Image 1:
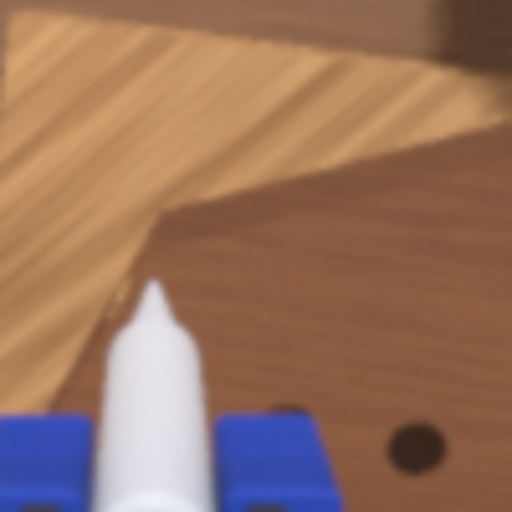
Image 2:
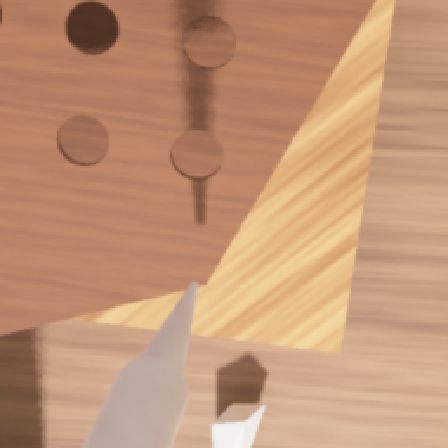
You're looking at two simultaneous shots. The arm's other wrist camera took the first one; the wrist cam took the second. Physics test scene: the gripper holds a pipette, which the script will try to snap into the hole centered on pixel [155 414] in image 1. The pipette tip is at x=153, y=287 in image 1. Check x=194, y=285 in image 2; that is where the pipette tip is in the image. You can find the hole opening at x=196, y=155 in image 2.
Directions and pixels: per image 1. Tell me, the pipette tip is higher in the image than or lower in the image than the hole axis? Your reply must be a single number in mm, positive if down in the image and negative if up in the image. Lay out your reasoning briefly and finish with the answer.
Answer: Tip at x=153, y=287, hole at x=155, y=414
Gap along the axis ≈ 8.8 mm
Pushed straight in, it lands at x=156, y=276
Its miss has a component of 137.9 px up in the image
Scale that way ≈ 5.93 px/mm
Offset = 137.9 / 5.93 = 23.3 mm
Answer: -23.3
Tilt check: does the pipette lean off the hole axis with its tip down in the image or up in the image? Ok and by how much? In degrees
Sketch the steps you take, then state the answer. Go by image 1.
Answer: Tip at x=153, y=287
50 mm back along its center line: x=153, y=377
If it were straight, that would be at x=132, y=370
The difference has a component of 6.0 px down in the image
At about 7.87 px/mm, that's 6.0 / 7.87 = 0.8 mm
Its back end leans asin(0.8 / 50) = 1° that way, so its tip points up in the image
Answer: up, 1°
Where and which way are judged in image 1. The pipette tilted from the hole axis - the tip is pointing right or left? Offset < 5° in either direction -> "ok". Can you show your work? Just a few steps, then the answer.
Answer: Tip at x=153, y=287
50 mm back along its center line: x=153, y=377
If it were straight, that would be at x=132, y=370
The difference has a component of 21.2 px right
At about 8.14 px/mm, that's 21.2 / 8.14 = 2.6 mm
Its back end leans asin(2.6 / 50) = 3° that way, so its tip points left
Answer: ok
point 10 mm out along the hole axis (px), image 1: x=151, y=432
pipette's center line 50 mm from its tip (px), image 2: x=143, y=410
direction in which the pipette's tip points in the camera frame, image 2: [0.10, -0.27, 0.96]
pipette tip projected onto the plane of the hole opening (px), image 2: x=198, y=268
